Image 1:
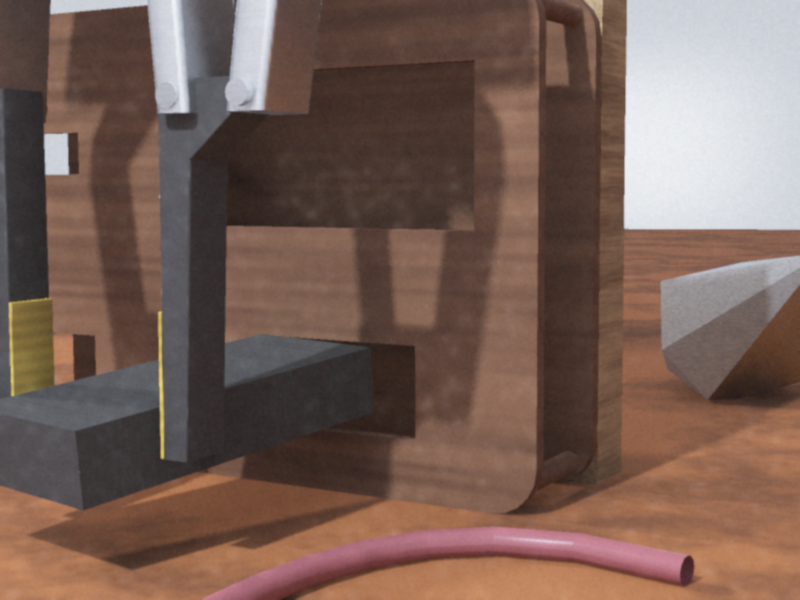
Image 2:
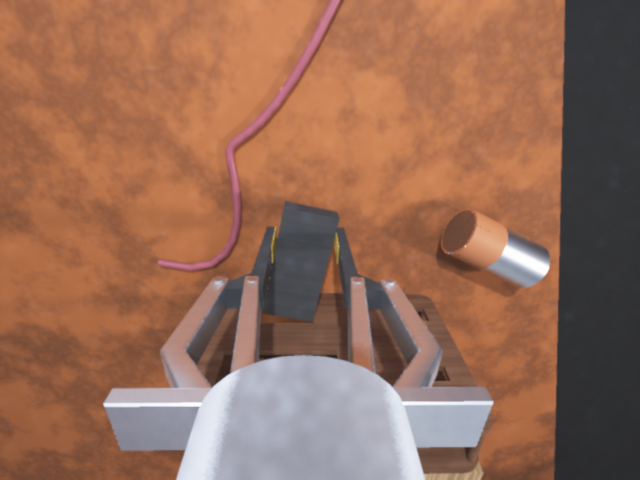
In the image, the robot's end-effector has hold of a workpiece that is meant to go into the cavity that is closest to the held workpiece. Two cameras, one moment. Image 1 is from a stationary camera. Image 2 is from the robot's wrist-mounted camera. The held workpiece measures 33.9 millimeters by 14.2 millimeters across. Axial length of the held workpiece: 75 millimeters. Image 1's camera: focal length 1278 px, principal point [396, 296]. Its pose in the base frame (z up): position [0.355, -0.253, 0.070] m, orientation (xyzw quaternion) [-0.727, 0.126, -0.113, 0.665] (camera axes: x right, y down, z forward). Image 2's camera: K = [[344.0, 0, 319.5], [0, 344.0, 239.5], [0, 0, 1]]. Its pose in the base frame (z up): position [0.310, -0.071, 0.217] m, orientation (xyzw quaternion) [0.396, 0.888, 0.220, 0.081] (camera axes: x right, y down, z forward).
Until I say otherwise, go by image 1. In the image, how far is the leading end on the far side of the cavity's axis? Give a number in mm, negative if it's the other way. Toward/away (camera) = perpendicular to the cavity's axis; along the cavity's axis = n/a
+2
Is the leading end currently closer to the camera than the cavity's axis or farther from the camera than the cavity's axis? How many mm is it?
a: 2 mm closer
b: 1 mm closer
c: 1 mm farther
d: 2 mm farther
d
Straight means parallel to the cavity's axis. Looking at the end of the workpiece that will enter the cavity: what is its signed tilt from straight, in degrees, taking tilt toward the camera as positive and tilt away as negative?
13°
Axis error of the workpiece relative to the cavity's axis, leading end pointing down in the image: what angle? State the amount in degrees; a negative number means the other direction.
-2
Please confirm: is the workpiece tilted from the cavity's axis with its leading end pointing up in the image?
yes
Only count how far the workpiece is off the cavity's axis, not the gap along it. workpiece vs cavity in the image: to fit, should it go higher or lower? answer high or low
low
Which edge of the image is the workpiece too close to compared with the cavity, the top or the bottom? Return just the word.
top
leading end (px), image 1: [316, 371]
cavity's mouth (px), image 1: [336, 386]
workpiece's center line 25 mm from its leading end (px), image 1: [232, 396]
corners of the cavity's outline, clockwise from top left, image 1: [263, 335], [415, 345], [415, 440], [264, 423]
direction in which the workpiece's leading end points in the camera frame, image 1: [0.66, -0.16, 0.73]
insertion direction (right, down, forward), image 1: [0.50, -0.08, 0.86]
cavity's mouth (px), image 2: [284, 313]
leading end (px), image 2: [287, 311]
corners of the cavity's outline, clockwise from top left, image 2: [257, 303], [313, 304], [313, 323], [253, 322]
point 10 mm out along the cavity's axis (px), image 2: [284, 301]
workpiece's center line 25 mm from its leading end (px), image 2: [295, 280]
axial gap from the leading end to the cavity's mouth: 4 mm
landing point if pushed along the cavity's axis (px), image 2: [288, 316]
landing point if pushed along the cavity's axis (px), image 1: [326, 369]
